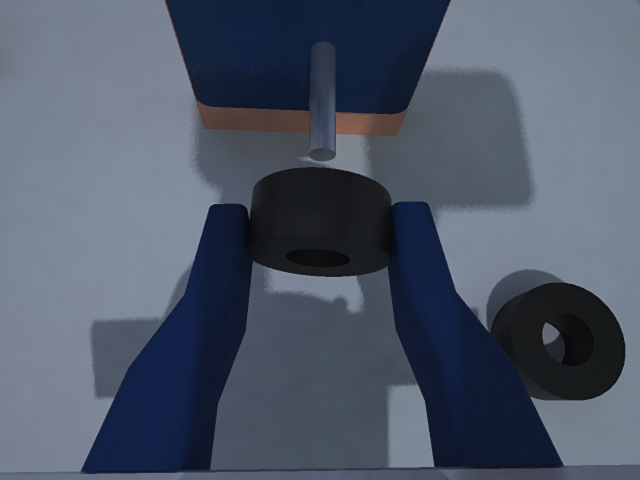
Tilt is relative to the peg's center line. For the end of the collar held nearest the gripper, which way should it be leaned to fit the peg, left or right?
right
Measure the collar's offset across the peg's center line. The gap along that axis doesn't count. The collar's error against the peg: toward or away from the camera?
Away
